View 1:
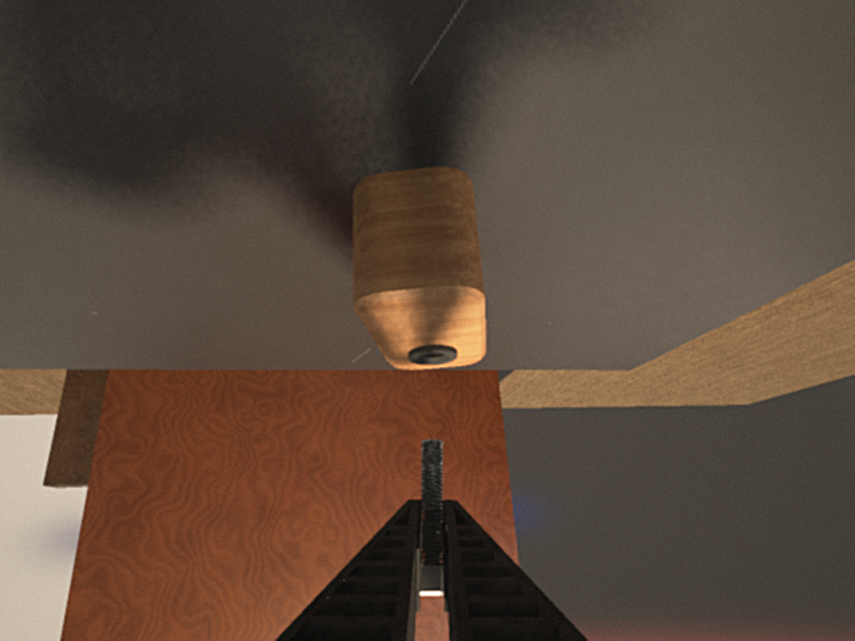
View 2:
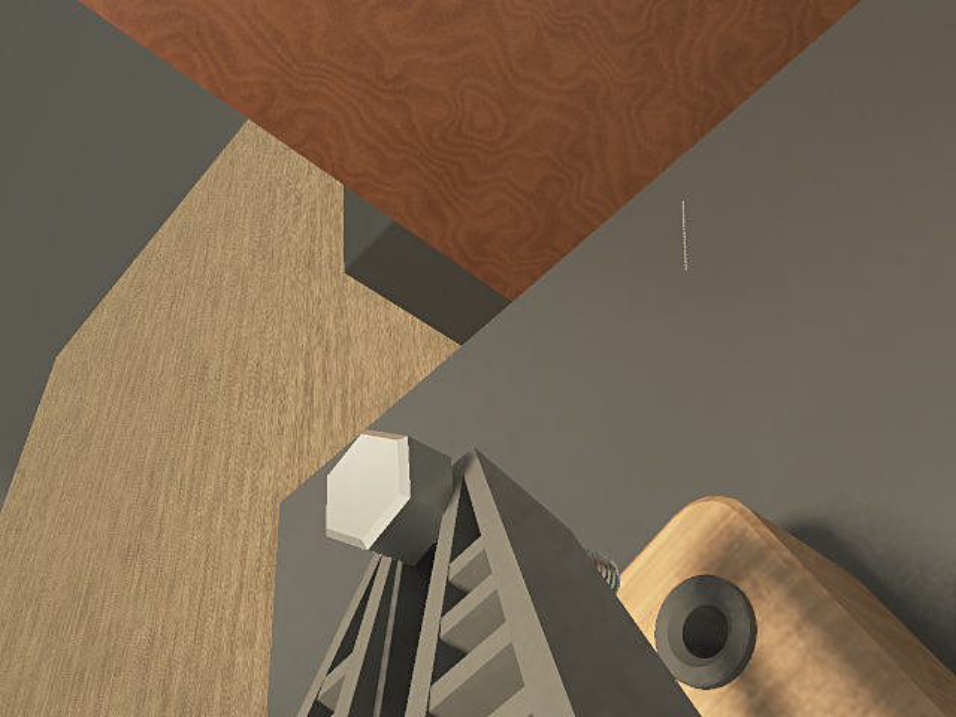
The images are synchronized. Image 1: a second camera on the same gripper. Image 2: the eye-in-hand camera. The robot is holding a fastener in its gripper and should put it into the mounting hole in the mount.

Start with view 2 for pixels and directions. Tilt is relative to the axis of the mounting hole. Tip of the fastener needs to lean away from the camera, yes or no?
No

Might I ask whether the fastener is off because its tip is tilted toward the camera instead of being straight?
No

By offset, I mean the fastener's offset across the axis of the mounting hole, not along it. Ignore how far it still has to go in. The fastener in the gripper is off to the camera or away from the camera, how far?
To the camera, 5 mm.

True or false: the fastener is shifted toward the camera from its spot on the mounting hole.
True
